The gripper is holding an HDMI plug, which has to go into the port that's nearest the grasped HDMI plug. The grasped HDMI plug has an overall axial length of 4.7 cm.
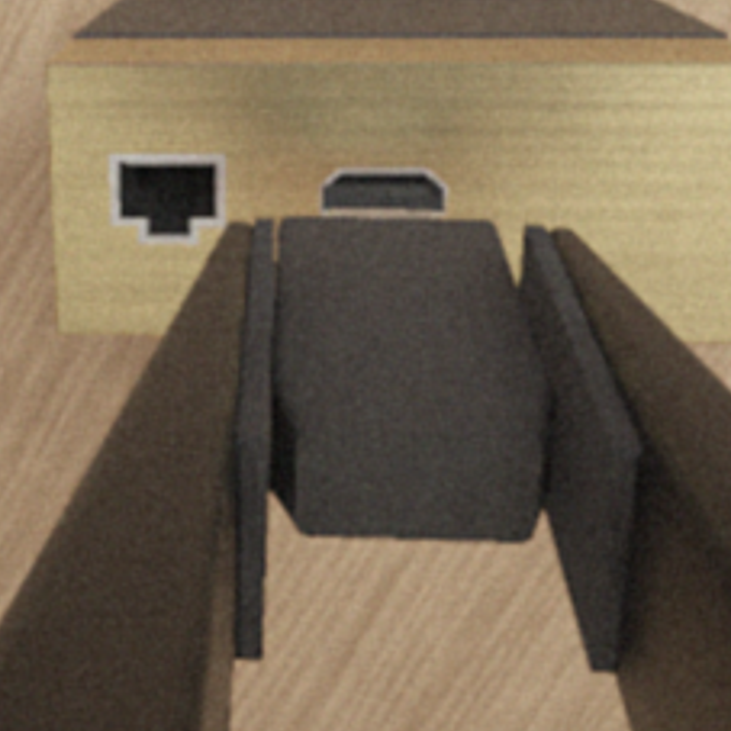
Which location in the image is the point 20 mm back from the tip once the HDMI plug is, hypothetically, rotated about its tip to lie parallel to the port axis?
(388, 291)

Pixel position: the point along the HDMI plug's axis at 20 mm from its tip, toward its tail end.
(392, 316)

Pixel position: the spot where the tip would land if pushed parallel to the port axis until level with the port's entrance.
(372, 173)

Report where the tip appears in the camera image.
(380, 229)

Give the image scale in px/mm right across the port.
8.5

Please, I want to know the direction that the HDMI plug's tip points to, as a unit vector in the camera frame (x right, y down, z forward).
[0.05, -0.32, 0.94]

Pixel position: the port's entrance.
(383, 191)

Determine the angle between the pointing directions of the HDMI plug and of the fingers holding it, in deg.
0°

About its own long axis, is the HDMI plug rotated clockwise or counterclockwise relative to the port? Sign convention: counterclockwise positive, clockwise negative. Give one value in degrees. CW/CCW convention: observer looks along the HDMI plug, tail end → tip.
-1

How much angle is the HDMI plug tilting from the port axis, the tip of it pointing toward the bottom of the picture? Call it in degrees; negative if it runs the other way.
-7

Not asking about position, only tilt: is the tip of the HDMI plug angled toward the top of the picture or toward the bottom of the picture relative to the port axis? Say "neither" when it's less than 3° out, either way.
up

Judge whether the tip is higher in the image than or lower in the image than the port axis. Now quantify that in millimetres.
higher, 2.3 mm

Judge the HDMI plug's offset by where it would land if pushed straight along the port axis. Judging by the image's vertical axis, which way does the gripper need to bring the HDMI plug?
Down

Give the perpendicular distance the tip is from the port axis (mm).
2.6 mm
